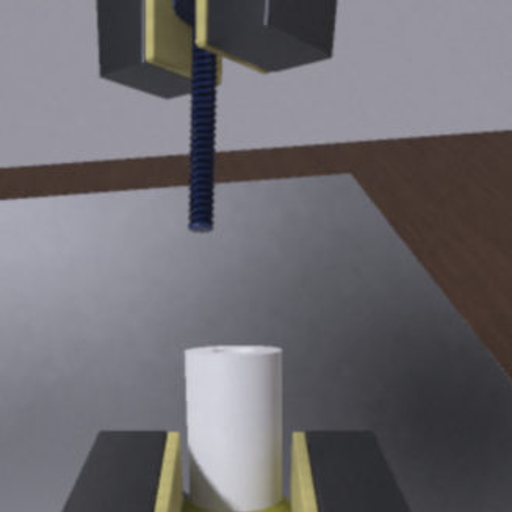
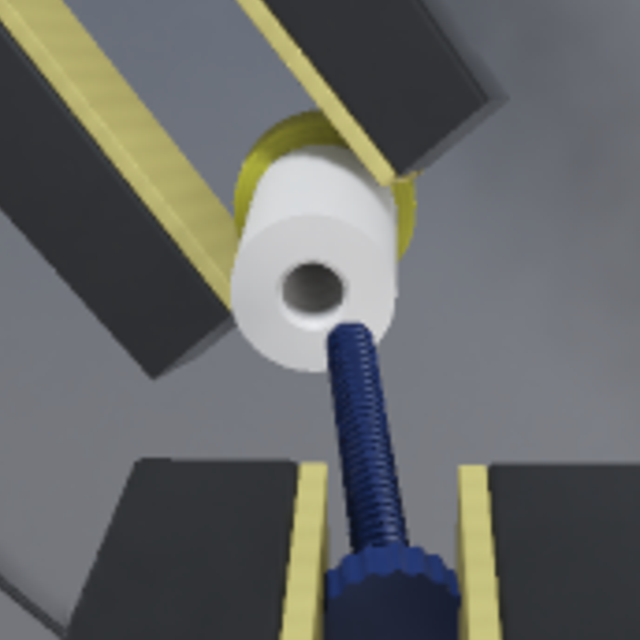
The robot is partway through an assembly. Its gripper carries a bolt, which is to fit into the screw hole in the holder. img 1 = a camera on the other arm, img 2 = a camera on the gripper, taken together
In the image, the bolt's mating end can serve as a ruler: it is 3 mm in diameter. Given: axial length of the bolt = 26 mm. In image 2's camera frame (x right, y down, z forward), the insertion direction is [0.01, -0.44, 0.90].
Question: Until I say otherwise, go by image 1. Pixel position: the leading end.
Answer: [200, 229]
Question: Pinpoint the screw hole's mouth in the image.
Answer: [233, 350]
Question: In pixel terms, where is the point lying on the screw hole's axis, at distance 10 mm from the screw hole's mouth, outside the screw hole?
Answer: [232, 260]
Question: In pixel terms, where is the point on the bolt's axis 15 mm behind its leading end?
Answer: [203, 93]
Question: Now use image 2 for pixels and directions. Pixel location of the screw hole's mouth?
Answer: [312, 294]
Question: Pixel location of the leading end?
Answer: [349, 340]
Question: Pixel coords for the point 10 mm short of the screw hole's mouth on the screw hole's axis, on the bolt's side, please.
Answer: [304, 349]
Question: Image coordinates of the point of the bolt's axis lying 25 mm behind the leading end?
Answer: [390, 615]
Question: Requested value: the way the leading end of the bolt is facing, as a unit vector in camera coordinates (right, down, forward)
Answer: [-0.09, -0.59, 0.80]
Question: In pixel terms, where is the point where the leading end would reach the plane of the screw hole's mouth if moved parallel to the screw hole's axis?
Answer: [355, 267]
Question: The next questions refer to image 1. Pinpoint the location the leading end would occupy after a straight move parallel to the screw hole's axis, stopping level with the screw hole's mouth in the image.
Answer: [204, 350]
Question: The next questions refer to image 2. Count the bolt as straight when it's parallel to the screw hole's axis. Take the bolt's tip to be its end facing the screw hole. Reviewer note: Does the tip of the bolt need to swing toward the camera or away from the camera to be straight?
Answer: The tip needs to swing 10° away from the camera.
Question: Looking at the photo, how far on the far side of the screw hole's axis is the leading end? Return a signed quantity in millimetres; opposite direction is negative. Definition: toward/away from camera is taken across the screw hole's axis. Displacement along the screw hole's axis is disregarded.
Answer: -2.2
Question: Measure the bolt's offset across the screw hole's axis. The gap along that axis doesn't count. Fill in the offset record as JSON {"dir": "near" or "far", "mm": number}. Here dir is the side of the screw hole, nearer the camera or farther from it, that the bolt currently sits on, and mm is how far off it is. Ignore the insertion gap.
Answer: {"dir": "near", "mm": 2.2}
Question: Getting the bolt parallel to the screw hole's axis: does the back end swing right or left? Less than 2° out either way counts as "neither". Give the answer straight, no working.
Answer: left
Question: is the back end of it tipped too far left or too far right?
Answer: right
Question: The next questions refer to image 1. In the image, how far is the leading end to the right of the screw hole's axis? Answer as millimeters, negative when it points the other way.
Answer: -3.4
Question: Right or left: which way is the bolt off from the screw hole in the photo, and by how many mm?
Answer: Left, 3.4 mm
